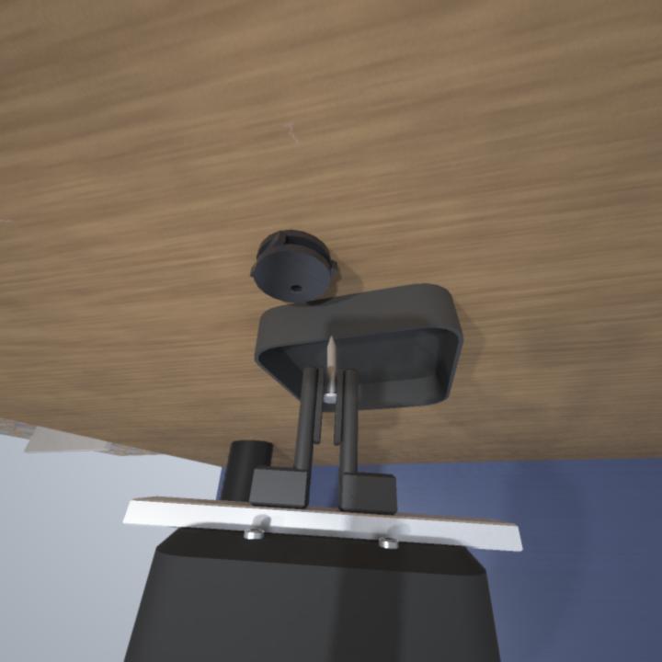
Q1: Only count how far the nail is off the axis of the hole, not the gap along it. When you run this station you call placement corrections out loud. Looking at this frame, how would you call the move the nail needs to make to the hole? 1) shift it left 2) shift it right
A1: 1
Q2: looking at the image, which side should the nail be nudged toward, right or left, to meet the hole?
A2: left
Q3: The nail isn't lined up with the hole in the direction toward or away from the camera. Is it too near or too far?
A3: Too near
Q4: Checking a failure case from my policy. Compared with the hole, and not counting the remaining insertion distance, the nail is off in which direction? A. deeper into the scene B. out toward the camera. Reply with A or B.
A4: B
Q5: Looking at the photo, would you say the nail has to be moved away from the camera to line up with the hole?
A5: Yes
